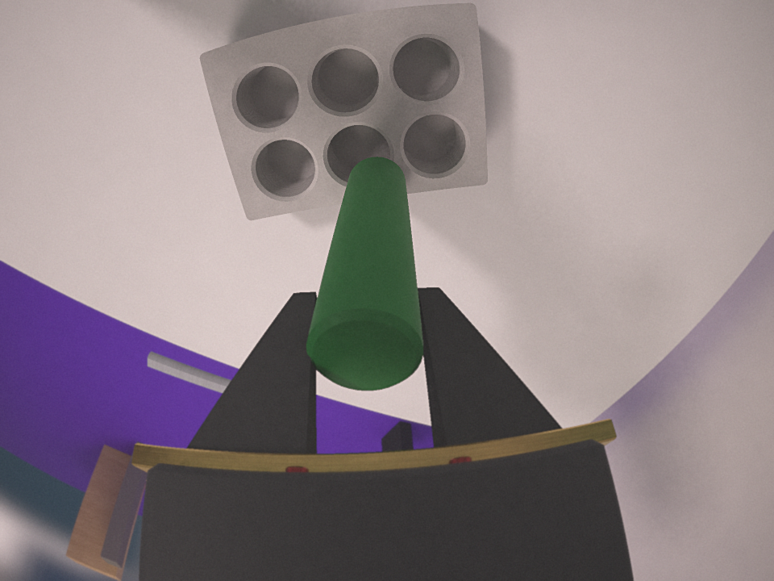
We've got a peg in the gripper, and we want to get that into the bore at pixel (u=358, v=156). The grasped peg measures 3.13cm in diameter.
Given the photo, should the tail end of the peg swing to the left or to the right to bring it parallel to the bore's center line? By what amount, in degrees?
Right, 3 degrees
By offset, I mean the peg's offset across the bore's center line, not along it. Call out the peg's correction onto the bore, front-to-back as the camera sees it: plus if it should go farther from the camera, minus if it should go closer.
-14.9 mm
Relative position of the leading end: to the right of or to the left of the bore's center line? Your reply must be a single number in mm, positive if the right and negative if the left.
+10.1
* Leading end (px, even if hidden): (377, 182)
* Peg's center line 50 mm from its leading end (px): (373, 223)
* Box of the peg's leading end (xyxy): [352, 159, 401, 205]
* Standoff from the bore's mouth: 0.8 mm
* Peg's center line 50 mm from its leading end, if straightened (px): (379, 223)
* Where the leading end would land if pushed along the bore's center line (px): (377, 182)
